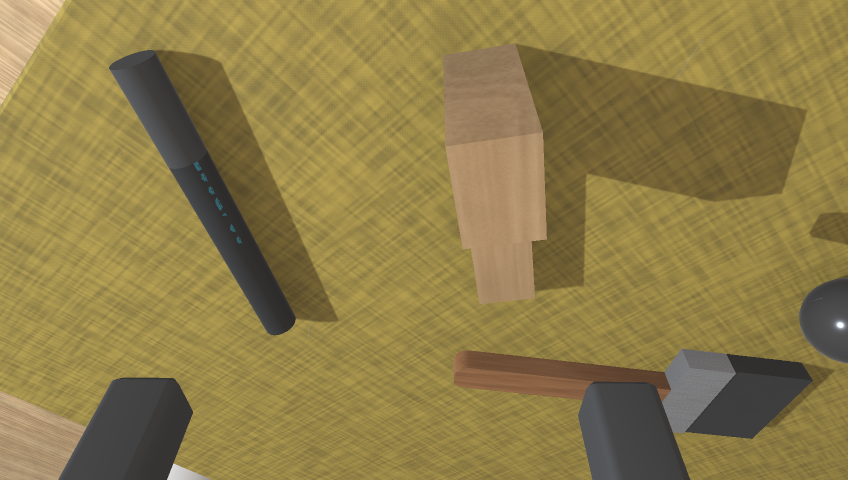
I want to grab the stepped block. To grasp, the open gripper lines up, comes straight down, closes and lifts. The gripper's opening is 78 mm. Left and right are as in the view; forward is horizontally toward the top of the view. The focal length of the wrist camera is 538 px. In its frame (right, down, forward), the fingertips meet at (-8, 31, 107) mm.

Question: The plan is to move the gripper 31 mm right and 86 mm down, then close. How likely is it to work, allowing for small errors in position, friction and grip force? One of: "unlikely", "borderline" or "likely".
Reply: likely

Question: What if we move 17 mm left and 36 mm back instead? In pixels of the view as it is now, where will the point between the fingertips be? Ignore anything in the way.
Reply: (320, 479)

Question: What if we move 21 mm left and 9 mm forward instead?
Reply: (270, 366)

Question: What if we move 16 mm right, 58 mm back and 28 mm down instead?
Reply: (451, 425)

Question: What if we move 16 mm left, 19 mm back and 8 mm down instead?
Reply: (320, 408)

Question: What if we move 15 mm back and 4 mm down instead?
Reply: (389, 417)

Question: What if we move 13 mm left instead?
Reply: (318, 393)

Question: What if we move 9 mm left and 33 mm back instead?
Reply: (352, 474)
